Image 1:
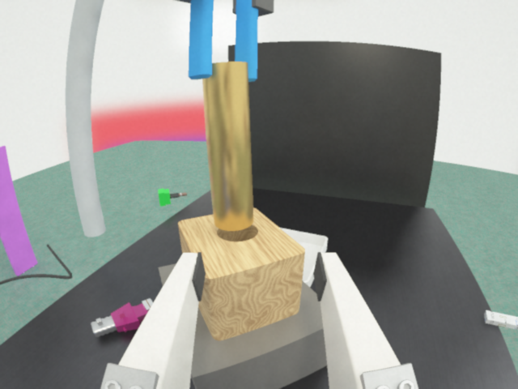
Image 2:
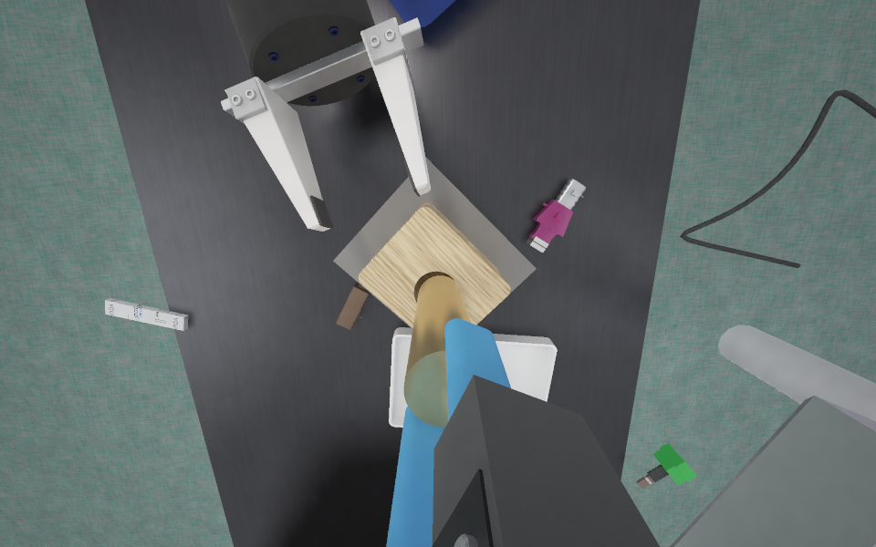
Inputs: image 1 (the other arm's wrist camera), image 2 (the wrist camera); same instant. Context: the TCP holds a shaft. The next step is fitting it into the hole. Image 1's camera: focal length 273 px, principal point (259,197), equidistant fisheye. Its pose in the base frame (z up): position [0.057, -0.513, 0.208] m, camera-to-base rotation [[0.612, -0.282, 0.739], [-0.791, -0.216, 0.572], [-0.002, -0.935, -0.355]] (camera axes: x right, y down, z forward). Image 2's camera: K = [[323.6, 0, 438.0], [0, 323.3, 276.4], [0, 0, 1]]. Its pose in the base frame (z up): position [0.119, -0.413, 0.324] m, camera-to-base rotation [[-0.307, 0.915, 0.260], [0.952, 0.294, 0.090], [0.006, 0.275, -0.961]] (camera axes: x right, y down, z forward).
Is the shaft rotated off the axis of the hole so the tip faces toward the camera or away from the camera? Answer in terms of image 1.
Away
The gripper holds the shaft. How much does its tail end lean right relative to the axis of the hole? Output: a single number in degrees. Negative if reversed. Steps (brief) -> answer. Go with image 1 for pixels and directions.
Tip at (233,220)
50 mm back along its center line: (229,153)
If it were straight, that would be at (231,152)
The difference has a component of 2.2 px left
At about 1.51 px/mm, that's 2.2 / 1.51 = 1.5 mm
Its tail end leans asin(1.5 / 50) = 2° that way, so its tip points right
Answer: -2
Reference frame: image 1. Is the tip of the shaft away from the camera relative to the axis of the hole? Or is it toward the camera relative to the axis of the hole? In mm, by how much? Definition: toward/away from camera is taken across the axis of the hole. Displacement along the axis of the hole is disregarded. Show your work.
Image 1: tip at (233,220), hole at (237,231)
Image 2: tip at (440,296), hole at (436,292)
Let g be the gap along the axis, d the offset away from image 1's camera, and s the offset to the right in image 1
s ≈ -2.3 mm
In image 1 it looks 7.6 mm out along the axis: 0.88 g + 0.47 d = 7.6
In image 2 it looks 2.6 mm out along the axis: 0.32 g + 0.85 d + 0.41 s = 2.6
Solving: g = 8.0 mm, d = 1.1 mm
Answer: Away, 1.1 mm
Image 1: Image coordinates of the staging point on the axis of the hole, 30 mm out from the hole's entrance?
(236,192)
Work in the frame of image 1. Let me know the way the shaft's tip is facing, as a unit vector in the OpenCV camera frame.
[0.03, 0.92, 0.39]
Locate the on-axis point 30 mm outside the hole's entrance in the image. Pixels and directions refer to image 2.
(436,309)
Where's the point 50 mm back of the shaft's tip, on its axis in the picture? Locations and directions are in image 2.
(442,325)
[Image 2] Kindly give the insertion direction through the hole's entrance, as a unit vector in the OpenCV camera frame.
[-0.01, -0.28, 0.96]
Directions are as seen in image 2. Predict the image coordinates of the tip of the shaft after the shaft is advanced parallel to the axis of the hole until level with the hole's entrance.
(439,292)
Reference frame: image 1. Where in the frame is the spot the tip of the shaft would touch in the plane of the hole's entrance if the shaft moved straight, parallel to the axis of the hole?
(234,230)
